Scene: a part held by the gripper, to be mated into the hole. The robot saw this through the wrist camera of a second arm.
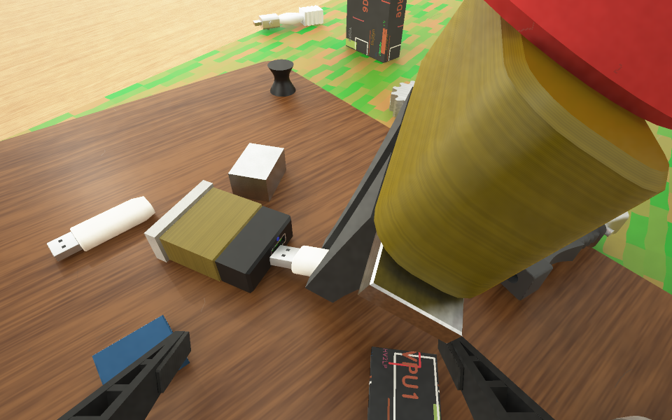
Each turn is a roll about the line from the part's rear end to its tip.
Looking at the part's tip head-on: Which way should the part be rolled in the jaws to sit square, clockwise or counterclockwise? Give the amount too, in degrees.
clockwise, 18°
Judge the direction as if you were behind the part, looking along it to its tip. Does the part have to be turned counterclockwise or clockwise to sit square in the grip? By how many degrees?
counterclockwise, 18°
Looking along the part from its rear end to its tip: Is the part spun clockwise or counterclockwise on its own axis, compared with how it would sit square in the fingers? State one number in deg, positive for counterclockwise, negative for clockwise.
-18
